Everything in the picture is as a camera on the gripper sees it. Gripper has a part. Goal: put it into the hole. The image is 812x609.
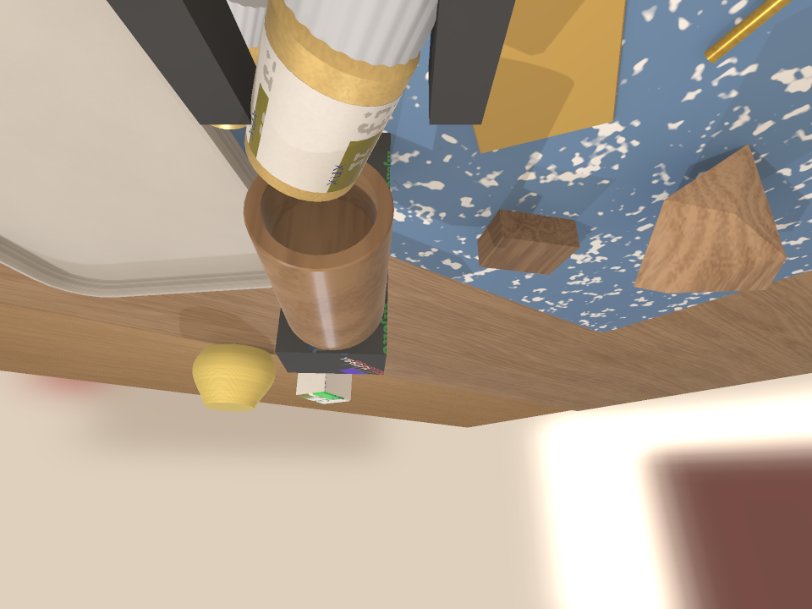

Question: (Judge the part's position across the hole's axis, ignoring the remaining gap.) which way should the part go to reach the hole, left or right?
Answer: right

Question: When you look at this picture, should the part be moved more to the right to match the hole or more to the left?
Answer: right

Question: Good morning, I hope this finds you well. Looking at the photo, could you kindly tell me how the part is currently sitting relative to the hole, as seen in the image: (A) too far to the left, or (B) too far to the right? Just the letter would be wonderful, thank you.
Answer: A

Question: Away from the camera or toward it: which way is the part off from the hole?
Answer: away

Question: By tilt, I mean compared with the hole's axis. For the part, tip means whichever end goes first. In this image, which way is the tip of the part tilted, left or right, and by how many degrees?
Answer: Left, 20 degrees

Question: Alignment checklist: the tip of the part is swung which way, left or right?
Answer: left
